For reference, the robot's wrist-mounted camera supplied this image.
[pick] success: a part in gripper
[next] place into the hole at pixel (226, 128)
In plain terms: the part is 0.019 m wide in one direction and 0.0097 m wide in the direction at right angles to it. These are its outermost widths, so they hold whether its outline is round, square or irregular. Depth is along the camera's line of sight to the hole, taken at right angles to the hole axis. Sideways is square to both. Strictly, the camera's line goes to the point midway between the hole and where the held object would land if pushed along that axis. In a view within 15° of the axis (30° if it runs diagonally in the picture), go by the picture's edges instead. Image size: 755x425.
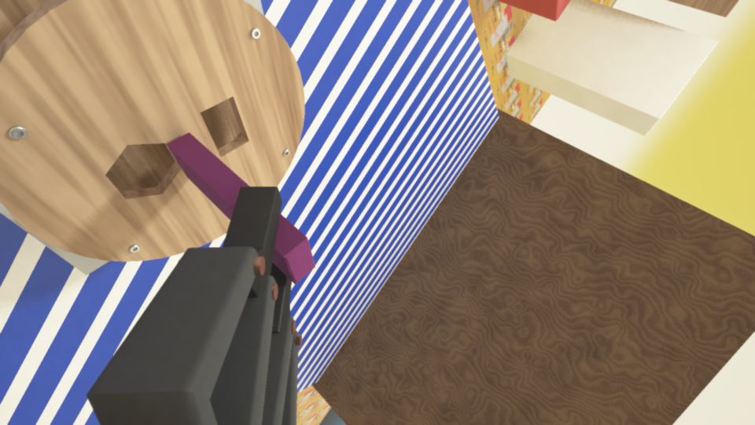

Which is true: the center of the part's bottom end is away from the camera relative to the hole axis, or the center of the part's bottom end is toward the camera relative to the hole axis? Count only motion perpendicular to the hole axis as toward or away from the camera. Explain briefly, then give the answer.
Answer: Tip at (187, 154), hole at (226, 128)
Gap along the axis ≈ 1.9 mm
Pushed straight in, it lands at (185, 152)
Its miss has a component of 11.7 px toward the camera
Scale that way ≈ 1.98 px/mm
Offset = 11.7 / 1.98 = 5.9 mm
Answer: toward
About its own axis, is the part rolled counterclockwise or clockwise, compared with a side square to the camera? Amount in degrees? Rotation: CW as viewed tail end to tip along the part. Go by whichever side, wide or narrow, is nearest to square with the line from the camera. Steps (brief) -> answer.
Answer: Across its tip, its midline runs from (177, 160) to (196, 149)
Square to the camera, that would run from (179, 161) to (195, 148)
So it's rolled about 14° clockwise
Answer: 14° clockwise
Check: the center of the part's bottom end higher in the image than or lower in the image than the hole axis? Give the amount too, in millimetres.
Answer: 19.6 mm lower
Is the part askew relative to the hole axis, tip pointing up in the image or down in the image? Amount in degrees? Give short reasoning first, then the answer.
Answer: Tip at (187, 154)
50 mm back along its center line: (258, 221)
If it were straight, that would be at (258, 221)
The difference has a component of 0.0 px up in the image
At about 2.84 px/mm, that's 0.0 / 2.84 = 0.0 mm
Its tail end leans asin(0.0 / 50) = 0° that way
Answer: 0°
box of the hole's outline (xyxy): [200, 96, 249, 157]
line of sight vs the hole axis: 41°
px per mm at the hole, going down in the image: 2.3
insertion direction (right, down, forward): [-0.73, -0.55, 0.41]
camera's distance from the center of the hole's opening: 17.5 cm
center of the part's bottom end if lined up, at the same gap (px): (229, 130)
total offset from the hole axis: 20.5 mm
